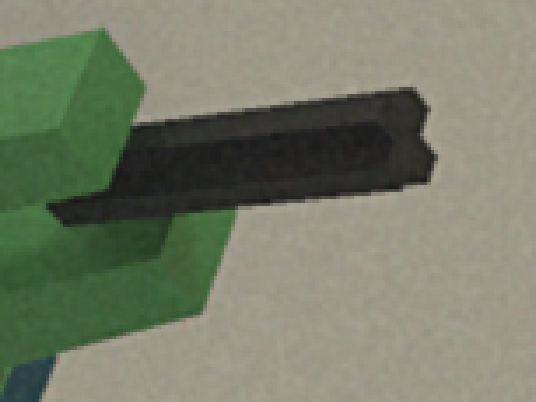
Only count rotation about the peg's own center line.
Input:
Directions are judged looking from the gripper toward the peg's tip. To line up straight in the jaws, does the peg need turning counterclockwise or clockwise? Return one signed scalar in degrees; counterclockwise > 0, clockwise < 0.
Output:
6
